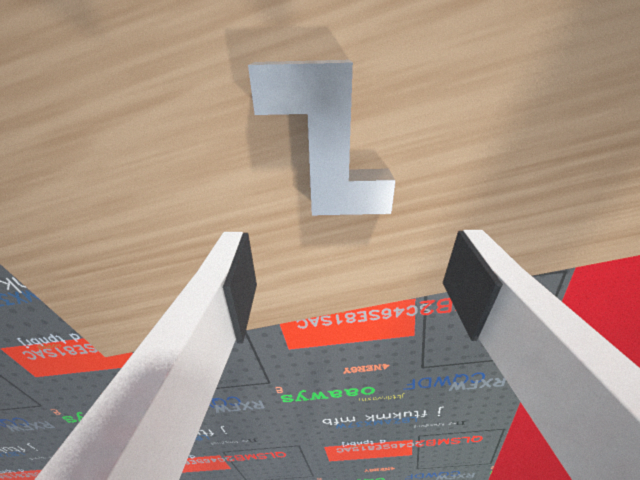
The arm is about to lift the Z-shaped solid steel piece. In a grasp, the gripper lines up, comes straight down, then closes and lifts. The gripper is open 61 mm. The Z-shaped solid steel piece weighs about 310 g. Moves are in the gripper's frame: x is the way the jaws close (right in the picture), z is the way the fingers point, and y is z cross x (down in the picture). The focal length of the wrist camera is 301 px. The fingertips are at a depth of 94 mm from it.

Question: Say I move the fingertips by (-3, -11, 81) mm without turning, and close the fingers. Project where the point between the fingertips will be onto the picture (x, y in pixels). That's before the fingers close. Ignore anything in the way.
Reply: (332, 143)

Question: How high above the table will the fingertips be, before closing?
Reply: 8 mm

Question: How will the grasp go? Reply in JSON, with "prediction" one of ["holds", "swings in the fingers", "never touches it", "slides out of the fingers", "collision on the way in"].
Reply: {"prediction": "holds"}
